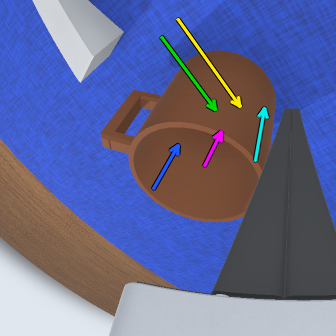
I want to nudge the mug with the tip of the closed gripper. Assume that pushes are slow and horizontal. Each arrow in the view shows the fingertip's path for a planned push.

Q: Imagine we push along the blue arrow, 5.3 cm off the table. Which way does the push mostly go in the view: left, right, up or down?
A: up

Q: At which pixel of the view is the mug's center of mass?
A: [204, 125]

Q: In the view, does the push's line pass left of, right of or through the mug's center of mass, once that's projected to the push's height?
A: Left of it

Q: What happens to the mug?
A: It slides, and turns clockwise by about 10° (seen from above).
